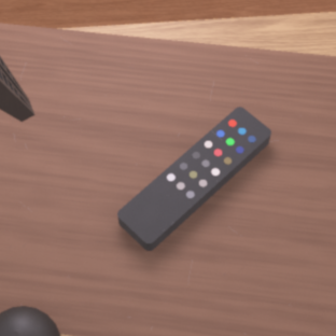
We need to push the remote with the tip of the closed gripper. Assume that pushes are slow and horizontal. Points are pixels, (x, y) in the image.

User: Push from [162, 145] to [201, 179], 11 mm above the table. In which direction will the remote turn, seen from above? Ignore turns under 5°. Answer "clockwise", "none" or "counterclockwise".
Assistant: none
